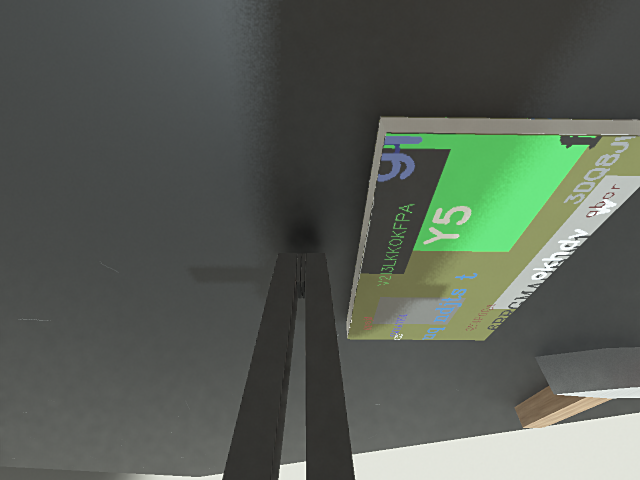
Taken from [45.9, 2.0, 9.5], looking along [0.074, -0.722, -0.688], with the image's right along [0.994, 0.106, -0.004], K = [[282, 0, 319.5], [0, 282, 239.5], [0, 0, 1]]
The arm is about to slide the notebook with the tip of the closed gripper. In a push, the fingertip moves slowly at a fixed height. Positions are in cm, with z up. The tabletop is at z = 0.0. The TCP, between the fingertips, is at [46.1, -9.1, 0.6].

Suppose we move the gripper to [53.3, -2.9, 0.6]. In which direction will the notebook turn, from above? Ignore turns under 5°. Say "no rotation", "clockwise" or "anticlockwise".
clockwise

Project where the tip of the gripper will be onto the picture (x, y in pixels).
[510, 170]

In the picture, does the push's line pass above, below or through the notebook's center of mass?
Above it
